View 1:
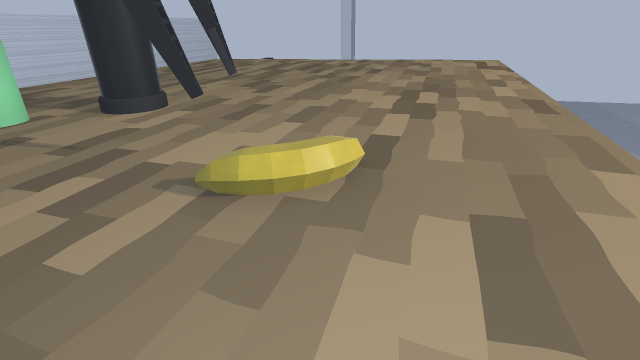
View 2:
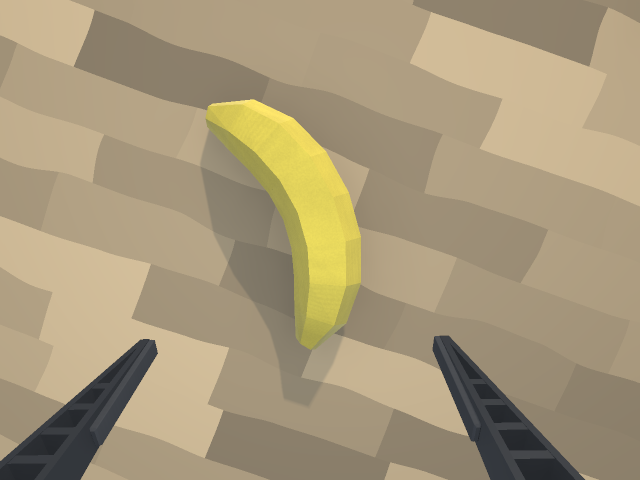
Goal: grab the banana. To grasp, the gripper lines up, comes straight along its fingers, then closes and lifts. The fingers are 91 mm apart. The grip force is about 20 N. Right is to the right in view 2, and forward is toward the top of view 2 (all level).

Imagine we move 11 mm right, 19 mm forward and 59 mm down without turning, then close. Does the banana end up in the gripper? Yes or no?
Yes
